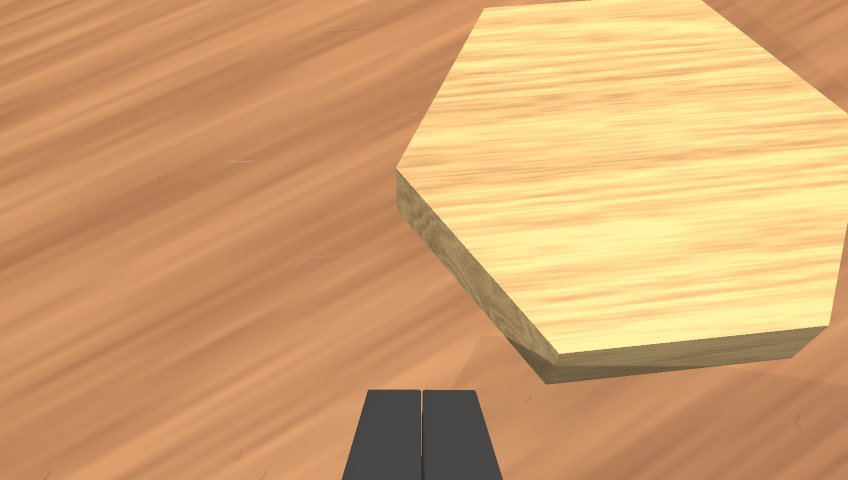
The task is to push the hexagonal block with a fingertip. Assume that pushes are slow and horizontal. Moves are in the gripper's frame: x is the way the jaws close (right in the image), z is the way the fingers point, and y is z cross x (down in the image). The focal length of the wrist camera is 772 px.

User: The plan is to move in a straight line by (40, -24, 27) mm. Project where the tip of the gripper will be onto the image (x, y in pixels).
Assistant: (655, 249)

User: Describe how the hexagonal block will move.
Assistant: It slides, and turns counterclockwise by about 20° (seen from above).

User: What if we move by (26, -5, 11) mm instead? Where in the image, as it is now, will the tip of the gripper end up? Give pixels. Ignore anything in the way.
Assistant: (581, 392)
